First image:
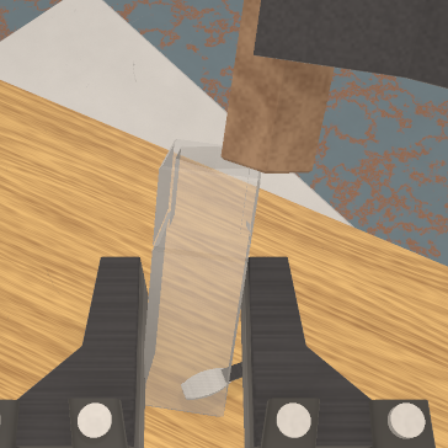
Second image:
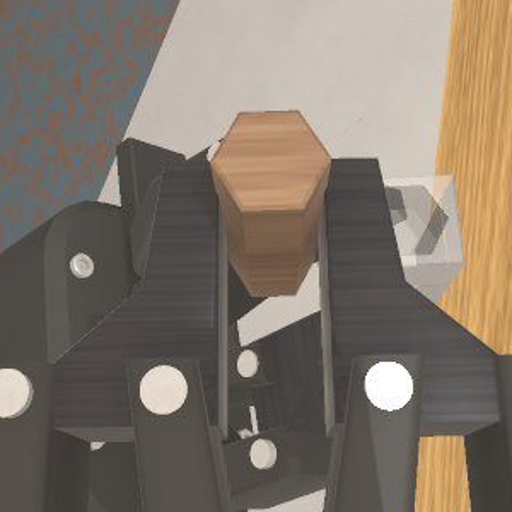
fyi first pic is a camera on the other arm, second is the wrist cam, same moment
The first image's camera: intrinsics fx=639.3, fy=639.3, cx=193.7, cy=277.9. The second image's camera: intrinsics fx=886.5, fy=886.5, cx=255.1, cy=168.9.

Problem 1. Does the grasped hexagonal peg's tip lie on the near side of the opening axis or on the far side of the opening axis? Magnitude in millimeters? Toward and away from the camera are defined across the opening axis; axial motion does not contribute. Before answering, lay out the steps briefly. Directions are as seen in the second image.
The second image: tip at [272, 260], opening at [406, 220]
The first image: tip at [266, 159], opening at [214, 157]
Let g be the gap along the axis, d the offset away from the second image's camera, and s the offset to the right in the second image
s ≈ -17.4 mm
In the second image it looks -12.5 mm out along the axis: 0.34 g + 0.92 d + 0.18 s = -12.5
In the first image it looks 0.4 mm out along the axis: 0.96 g + 0.09 d + 0.26 s = 0.4
Solving: g = 6.3 mm, d = -12.5 mm
=> near side, 12.5 mm
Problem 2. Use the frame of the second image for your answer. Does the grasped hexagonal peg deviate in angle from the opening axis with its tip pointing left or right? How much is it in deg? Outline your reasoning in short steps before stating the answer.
Tip at [272, 260]
30 mm back along its center line: [271, 191]
If it were straight, that would be at [270, 186]
The difference has a component of 1.8 px right
At about 9.26 px/mm, that's 1.8 / 9.26 = 0.2 mm
Its rear end leans asin(0.2 / 30) = 0° that way
=> 0 degrees
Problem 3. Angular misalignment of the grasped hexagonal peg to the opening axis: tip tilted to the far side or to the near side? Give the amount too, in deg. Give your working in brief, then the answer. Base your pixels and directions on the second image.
If it were straight, the grasped hexagonal peg would be seen about 15° from end-on
It's seen about 14° from end-on
Its rear end leans 15 - 14 = 1° to the near side, so its tip points to the far side
=> far side, 1 degree
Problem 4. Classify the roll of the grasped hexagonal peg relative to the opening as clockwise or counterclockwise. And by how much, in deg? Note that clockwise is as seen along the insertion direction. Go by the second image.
clockwise, 1 degree
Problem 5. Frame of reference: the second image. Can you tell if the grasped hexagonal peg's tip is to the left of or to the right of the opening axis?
left
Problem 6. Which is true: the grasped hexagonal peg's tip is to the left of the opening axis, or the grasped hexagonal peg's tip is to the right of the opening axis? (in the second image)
left
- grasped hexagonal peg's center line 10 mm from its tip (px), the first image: [282, 70]
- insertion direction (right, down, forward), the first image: [-0.10, 0.89, 0.45]
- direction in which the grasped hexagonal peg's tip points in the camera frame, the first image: [-0.12, 0.88, 0.45]
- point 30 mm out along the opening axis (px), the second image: [440, 140]
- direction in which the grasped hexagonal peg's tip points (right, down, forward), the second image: [0.02, 0.35, 0.94]
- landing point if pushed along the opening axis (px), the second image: [272, 272]
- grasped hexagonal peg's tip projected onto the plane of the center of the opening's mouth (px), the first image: [258, 211]
